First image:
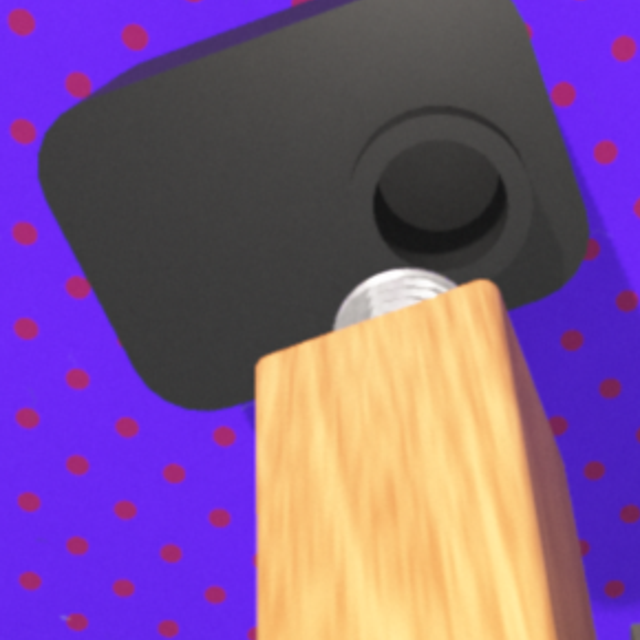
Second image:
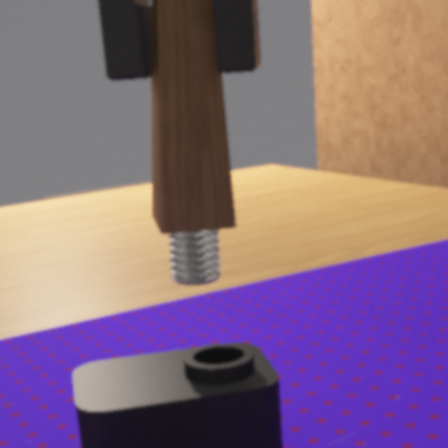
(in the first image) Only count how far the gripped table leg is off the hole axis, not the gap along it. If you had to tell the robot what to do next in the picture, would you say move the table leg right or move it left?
I'd say move it right.

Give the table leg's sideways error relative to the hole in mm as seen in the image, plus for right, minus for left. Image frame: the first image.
-4 mm

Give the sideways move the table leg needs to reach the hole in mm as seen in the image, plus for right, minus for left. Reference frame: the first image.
+4 mm

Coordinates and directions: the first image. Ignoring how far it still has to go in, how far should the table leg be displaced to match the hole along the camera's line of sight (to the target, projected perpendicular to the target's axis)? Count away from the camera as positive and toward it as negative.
-6 mm

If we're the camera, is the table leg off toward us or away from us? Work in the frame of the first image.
away from us

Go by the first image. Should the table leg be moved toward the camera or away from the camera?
toward the camera

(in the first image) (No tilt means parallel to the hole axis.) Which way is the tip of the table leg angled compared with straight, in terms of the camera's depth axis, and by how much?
Toward the camera, 5°

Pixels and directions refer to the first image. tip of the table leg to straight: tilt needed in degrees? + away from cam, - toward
+5°

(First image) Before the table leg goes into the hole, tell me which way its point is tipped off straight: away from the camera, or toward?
Toward

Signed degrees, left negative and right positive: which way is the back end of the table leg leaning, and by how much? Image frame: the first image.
+3°
